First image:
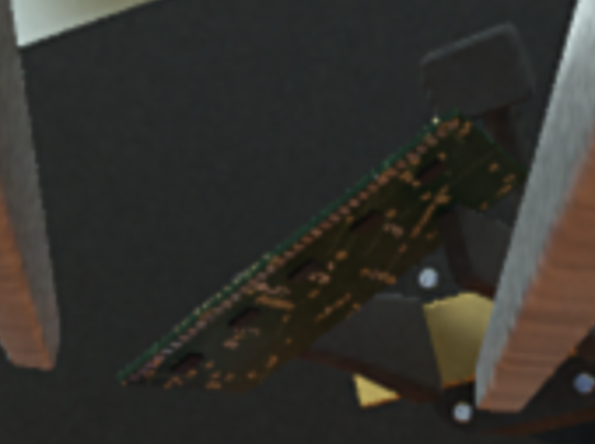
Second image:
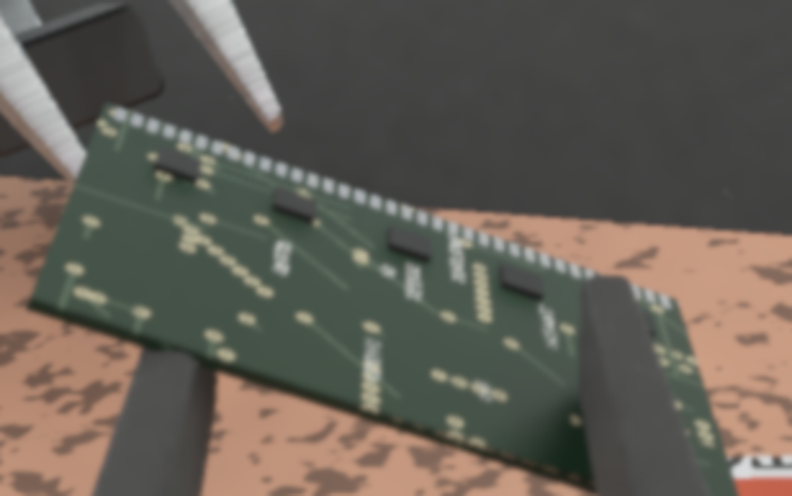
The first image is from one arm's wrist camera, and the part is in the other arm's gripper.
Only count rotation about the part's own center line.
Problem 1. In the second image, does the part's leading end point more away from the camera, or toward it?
Away
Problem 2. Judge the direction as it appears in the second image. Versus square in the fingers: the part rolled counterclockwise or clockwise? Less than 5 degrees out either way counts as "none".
Clockwise
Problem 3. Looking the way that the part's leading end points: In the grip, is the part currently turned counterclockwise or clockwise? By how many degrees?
Clockwise, 21 degrees
